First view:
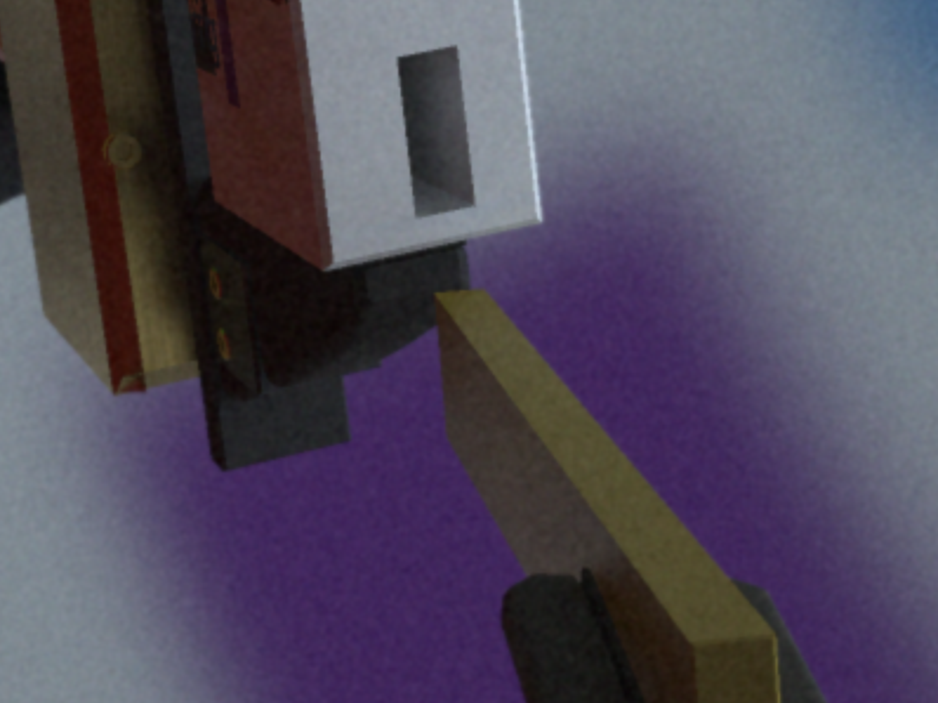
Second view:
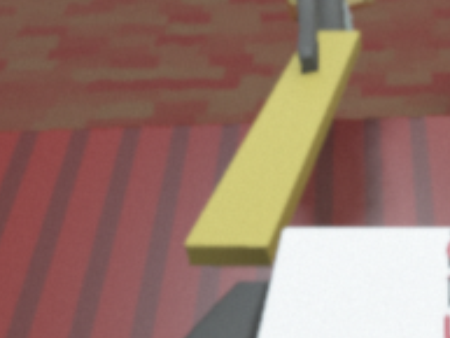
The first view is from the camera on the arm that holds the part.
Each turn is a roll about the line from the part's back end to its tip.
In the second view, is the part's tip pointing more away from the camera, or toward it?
Toward
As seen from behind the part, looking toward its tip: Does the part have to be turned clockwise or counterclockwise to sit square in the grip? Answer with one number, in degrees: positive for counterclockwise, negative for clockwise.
-6.4
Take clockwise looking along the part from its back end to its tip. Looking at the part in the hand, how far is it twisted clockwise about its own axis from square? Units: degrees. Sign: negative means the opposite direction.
-6.4
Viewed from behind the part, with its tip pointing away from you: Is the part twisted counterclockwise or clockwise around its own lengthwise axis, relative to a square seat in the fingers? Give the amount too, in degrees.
Counterclockwise, 6.4 degrees
